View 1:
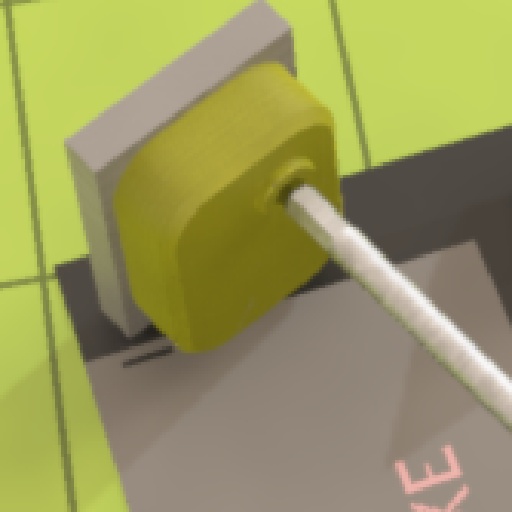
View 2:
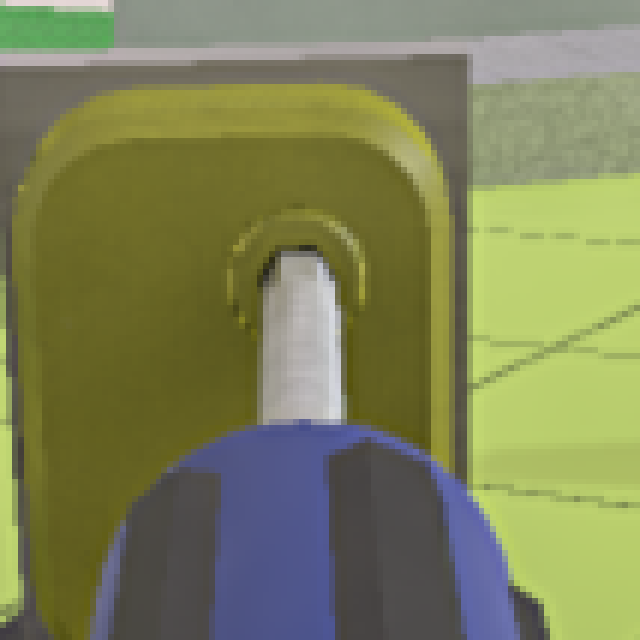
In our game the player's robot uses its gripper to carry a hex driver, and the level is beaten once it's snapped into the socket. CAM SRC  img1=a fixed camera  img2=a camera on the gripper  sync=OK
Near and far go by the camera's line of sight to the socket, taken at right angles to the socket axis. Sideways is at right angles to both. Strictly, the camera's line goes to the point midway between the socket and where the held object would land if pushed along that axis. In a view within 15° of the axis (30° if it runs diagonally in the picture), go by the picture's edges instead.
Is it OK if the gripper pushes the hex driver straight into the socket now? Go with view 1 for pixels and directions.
Yes. It's lined up and straight, so push it straight in.
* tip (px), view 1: (297, 197)
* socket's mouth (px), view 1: (289, 192)
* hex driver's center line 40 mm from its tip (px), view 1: (482, 377)
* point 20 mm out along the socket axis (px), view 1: (379, 279)
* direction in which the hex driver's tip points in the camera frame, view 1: [-0.65, -0.57, 0.50]
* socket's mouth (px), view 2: (296, 282)
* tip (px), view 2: (298, 284)
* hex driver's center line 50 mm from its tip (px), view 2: (302, 456)
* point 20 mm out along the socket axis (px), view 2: (298, 344)
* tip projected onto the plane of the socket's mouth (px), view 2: (298, 280)
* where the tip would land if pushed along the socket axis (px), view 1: (290, 190)
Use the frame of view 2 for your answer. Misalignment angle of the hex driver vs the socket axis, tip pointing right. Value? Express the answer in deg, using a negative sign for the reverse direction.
0
